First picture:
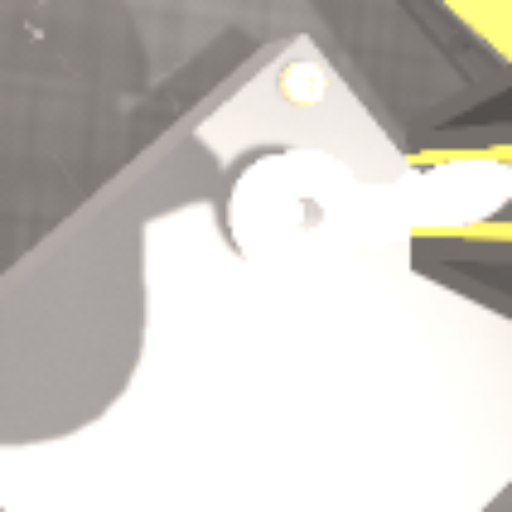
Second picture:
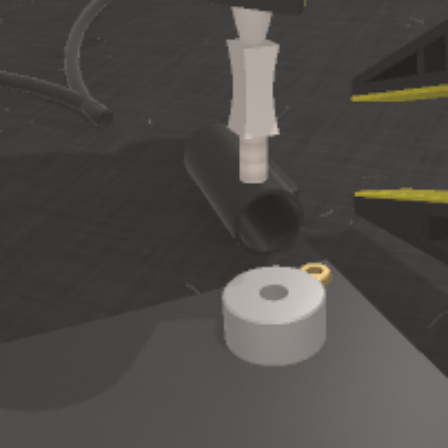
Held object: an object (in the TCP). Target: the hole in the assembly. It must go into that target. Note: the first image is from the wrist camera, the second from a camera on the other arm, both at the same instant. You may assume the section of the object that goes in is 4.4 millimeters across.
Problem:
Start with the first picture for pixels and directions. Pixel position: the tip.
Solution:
(348, 223)

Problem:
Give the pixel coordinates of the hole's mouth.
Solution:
(307, 213)

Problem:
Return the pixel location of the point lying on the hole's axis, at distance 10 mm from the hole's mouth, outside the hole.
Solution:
(331, 213)

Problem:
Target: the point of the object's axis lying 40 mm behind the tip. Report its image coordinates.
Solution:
(478, 188)

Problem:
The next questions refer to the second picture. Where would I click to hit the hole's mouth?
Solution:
(273, 292)

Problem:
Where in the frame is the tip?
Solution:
(253, 178)

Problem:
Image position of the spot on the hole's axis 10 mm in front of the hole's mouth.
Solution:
(272, 243)

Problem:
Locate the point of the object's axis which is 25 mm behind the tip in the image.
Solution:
(252, 26)

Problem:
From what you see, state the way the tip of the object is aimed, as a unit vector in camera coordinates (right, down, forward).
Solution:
[-0.01, 0.95, 0.31]

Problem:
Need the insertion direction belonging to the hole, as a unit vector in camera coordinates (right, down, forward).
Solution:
[0.01, 0.92, 0.40]

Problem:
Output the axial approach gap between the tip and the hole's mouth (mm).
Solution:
23 mm

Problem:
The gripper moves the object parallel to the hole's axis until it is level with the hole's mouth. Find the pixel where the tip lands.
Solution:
(258, 294)

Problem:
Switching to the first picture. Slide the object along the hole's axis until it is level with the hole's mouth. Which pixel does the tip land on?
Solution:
(292, 222)

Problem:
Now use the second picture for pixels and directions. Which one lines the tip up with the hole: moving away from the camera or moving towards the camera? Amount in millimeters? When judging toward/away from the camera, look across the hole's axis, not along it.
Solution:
away, 1 mm

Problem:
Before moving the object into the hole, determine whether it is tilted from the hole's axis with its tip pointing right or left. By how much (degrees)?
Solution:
left, 2°

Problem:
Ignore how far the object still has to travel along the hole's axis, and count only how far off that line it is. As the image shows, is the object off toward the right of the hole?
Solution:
No

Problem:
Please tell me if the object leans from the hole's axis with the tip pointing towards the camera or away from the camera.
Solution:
towards
